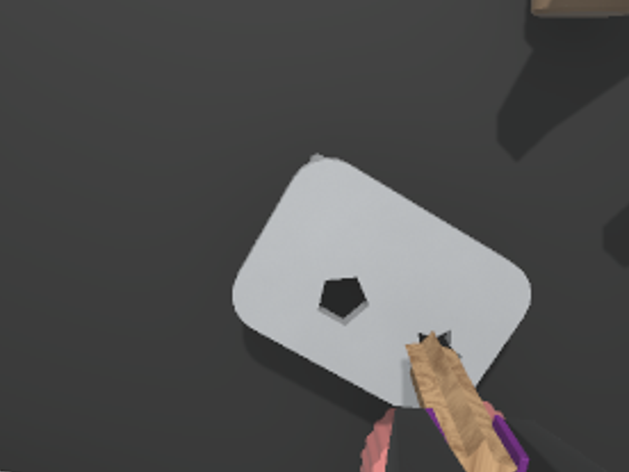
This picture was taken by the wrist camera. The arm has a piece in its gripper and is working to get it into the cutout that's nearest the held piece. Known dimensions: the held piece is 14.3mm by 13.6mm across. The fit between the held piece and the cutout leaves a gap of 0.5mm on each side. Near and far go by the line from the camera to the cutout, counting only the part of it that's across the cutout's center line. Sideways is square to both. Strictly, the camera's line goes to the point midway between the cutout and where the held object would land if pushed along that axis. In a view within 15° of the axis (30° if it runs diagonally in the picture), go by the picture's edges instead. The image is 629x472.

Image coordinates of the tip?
x=428, y=355
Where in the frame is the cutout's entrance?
x=435, y=352
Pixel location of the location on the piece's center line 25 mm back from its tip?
x=442, y=388
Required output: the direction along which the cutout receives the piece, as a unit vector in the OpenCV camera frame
[-0.03, -0.28, 0.96]
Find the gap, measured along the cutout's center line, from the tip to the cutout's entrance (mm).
11
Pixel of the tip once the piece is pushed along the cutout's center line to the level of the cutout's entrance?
x=421, y=342
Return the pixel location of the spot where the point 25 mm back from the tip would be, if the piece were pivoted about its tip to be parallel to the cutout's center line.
x=447, y=390
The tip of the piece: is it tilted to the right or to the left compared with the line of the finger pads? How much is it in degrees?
3° right
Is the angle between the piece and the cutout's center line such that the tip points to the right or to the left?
Right
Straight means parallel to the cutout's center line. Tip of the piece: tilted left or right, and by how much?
Right by 2°
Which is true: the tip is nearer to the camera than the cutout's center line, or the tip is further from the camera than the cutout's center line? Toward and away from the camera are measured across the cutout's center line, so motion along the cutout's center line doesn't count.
Nearer
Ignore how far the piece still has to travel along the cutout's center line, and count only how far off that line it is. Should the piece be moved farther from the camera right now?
Yes
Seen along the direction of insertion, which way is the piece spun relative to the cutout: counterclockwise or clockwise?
It's spun counterclockwise.
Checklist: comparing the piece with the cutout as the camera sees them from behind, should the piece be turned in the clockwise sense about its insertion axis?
Yes
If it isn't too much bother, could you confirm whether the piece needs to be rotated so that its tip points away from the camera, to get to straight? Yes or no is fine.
No
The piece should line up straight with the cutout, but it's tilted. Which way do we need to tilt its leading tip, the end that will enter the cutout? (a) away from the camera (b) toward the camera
b
